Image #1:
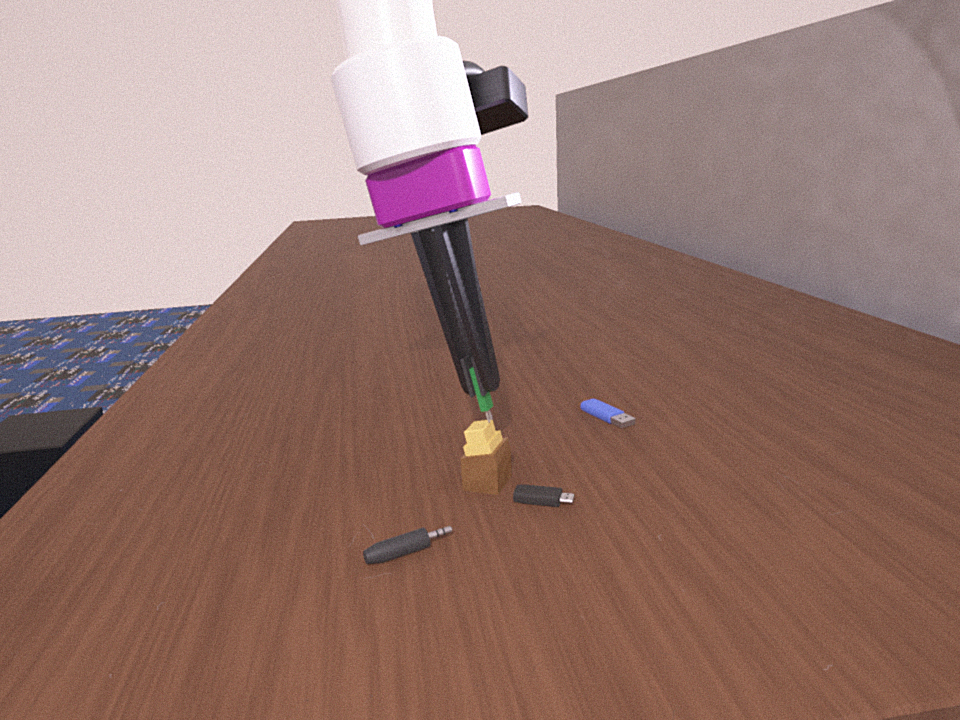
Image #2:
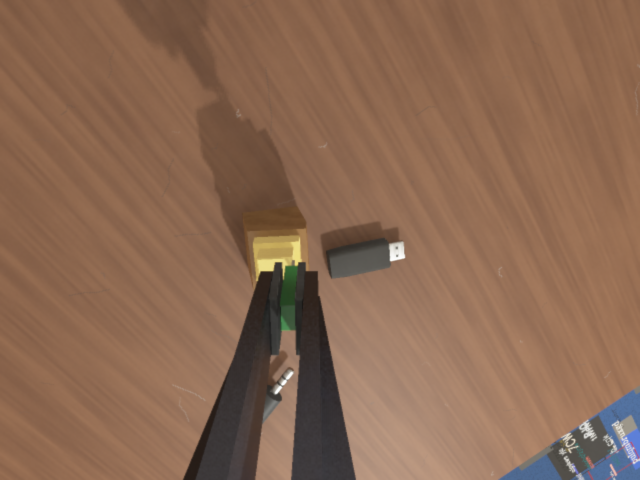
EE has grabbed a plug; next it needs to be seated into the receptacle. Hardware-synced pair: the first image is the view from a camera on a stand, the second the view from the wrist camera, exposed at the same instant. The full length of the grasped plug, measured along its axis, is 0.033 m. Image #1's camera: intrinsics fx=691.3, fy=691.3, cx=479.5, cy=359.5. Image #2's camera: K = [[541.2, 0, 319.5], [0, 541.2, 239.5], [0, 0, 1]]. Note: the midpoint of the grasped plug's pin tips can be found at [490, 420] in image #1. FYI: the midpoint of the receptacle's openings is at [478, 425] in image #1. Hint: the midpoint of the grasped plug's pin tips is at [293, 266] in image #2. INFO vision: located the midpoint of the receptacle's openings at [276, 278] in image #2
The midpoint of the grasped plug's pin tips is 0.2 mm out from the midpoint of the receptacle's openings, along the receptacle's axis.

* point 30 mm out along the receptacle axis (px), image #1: [464, 376]
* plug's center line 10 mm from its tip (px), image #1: [486, 404]
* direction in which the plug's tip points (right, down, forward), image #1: [0.26, 0.94, 0.22]
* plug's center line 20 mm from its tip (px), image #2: [290, 295]
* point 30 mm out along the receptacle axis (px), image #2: [268, 326]
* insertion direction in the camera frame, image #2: [0.00, -0.39, 0.92]
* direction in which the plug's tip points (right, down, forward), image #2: [0.00, -0.39, 0.92]
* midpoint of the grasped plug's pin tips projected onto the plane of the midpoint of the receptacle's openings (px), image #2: [293, 266]
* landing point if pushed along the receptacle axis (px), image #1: [490, 421]

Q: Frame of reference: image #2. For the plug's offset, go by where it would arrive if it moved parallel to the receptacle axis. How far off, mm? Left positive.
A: -5 mm

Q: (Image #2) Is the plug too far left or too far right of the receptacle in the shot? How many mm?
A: Right, 5 mm

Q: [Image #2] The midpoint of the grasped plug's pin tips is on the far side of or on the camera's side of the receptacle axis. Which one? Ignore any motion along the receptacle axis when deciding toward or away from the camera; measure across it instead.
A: camera's side

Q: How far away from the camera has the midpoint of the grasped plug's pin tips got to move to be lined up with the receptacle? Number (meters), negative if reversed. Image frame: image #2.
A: 0.005
